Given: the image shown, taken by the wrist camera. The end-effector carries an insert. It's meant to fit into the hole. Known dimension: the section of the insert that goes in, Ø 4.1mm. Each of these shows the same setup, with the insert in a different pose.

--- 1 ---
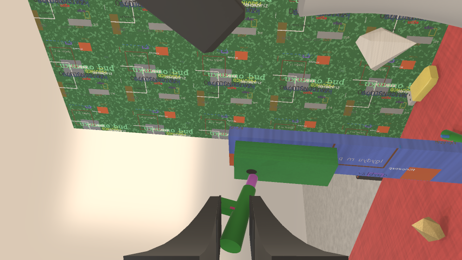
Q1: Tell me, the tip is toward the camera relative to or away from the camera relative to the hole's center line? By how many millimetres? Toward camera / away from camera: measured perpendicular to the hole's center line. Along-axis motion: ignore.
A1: Toward, 0.4 mm

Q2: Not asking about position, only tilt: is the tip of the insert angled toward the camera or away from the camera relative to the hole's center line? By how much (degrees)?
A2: Away, 15°
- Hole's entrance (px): (251, 171)
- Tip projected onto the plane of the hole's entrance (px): (253, 171)

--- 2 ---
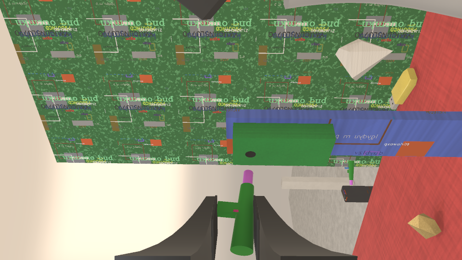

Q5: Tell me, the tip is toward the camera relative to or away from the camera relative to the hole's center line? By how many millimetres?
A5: Away, 2.5 mm

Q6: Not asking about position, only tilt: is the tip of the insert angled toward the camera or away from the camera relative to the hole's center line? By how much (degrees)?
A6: Away, 3°
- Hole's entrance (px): (250, 154)
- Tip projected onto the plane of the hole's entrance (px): (248, 157)

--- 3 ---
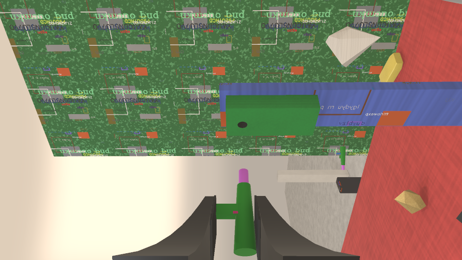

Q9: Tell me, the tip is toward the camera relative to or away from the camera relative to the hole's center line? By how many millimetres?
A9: 0.0 mm

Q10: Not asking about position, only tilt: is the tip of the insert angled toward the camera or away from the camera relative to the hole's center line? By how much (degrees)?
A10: 0°
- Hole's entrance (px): (242, 124)
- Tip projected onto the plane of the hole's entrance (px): (242, 124)

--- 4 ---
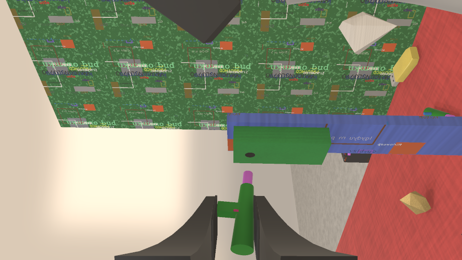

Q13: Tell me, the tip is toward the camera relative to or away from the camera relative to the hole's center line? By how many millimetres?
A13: Toward, 5.0 mm

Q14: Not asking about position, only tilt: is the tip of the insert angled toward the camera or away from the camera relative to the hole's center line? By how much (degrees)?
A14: Away, 12°
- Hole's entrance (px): (250, 155)
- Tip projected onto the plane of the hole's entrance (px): (248, 149)

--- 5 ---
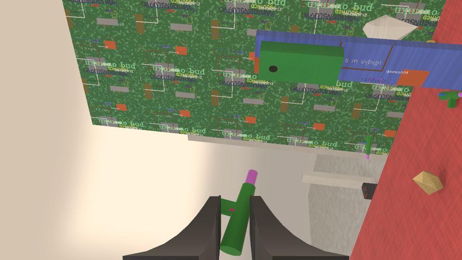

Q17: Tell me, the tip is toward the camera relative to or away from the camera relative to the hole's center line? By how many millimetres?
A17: Away, 1.6 mm

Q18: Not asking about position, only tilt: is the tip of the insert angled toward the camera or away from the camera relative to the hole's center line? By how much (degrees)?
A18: 0°
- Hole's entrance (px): (273, 68)
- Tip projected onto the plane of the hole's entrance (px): (264, 70)

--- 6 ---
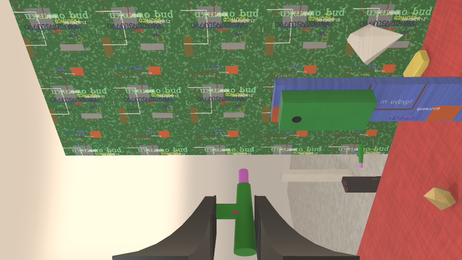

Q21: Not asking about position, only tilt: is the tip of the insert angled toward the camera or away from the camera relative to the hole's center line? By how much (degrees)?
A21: 0°
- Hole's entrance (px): (296, 119)
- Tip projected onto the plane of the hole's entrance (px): (242, 120)

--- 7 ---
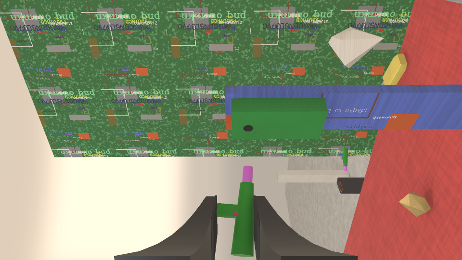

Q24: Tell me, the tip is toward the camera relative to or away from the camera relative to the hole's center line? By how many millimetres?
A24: Toward, 3.2 mm

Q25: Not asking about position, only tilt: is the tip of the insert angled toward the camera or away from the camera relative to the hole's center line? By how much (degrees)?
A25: Toward, 13°
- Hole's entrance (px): (248, 128)
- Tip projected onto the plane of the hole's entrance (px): (246, 123)

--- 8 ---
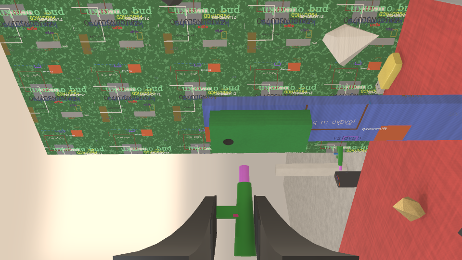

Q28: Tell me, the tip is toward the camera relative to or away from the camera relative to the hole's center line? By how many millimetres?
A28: Toward, 0.5 mm

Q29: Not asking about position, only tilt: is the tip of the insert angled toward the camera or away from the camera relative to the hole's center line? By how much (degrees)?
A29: Toward, 16°
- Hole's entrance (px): (228, 142)
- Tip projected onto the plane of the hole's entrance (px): (243, 141)
